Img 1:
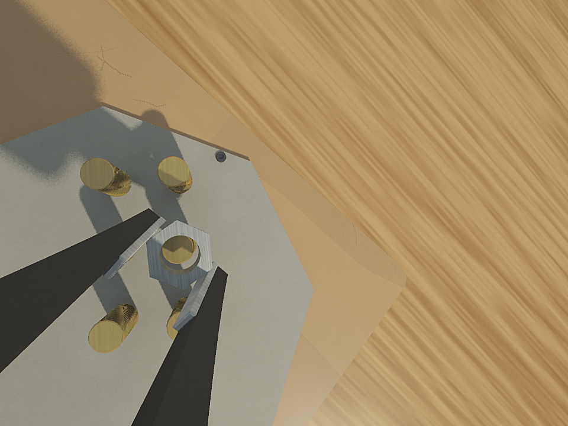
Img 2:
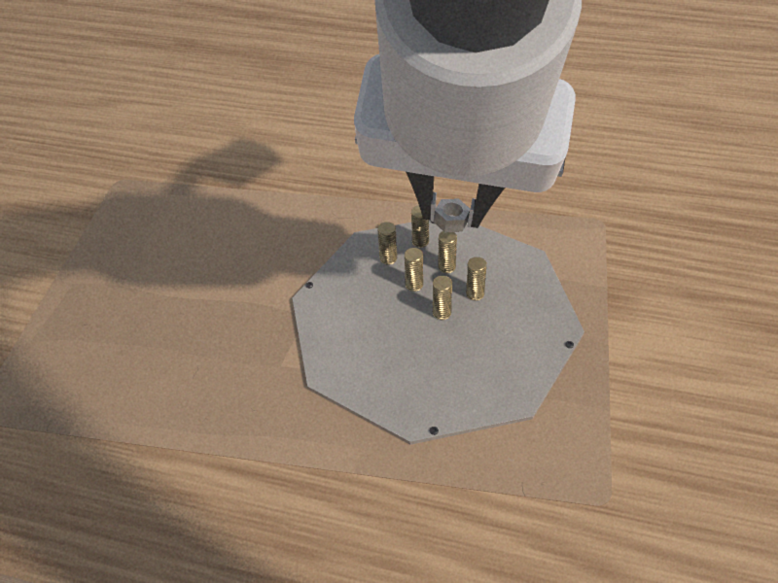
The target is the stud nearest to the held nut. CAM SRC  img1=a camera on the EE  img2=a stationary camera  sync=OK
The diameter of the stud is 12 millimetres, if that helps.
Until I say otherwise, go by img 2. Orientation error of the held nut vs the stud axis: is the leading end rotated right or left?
Left
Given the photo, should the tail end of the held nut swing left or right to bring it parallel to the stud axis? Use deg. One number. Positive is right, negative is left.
-5.3
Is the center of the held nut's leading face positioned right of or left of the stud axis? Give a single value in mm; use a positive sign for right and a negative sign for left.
+1.7
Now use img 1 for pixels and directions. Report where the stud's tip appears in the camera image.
(177, 248)
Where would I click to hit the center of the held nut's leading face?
(180, 251)
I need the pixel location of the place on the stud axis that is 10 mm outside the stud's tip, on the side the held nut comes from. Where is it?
(175, 250)
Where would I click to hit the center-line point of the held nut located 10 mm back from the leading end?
(180, 254)
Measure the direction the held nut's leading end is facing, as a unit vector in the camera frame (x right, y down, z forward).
[-0.30, 0.01, 0.95]
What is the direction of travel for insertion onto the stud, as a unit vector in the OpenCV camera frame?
[-0.22, 0.05, 0.98]
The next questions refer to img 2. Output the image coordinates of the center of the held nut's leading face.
(450, 221)
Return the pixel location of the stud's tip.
(447, 236)
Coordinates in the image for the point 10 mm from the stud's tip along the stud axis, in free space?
(447, 224)
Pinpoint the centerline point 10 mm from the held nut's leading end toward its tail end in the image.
(452, 209)
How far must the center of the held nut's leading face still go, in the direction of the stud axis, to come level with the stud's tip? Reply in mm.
11.8 mm
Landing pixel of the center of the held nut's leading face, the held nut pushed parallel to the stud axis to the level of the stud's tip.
(450, 235)
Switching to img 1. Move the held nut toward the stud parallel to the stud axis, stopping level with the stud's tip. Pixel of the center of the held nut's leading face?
(182, 249)
